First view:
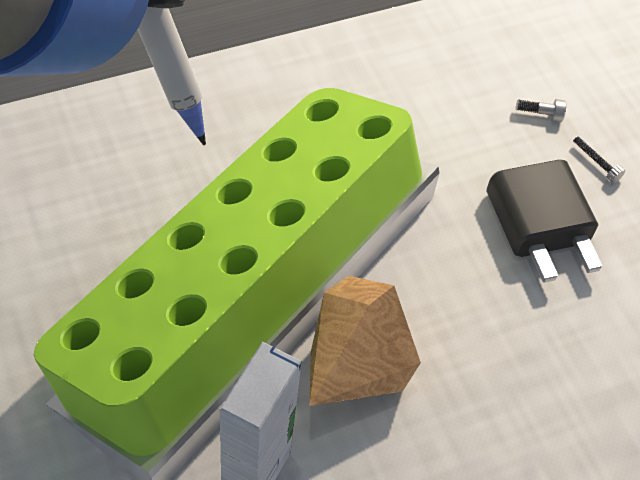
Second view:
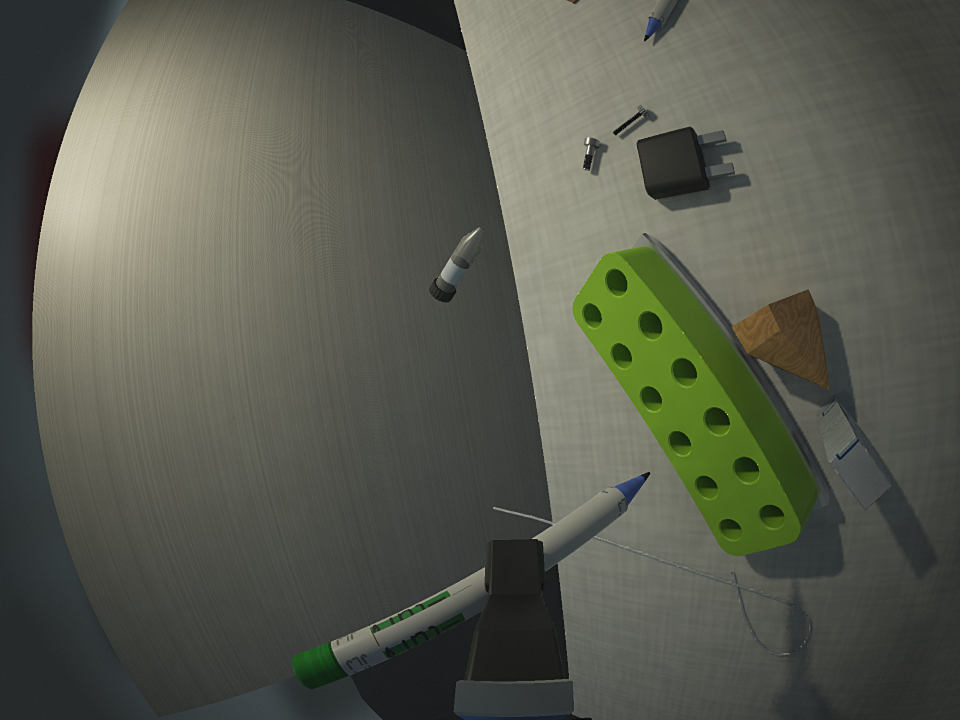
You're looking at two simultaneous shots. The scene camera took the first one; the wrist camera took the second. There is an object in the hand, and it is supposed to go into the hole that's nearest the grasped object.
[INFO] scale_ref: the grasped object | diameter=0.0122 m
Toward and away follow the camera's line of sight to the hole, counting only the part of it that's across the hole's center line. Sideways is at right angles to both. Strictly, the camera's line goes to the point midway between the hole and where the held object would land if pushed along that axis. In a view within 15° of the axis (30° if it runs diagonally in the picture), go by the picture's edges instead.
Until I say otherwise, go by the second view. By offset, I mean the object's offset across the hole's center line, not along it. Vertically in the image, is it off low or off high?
High
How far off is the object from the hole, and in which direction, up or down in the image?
3.1 mm up
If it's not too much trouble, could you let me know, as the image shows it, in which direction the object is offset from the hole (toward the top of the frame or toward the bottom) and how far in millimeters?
Toward the top of the frame, 3.1 mm
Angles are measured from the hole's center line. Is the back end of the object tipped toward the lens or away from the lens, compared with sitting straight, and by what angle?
Away from the lens, 2°
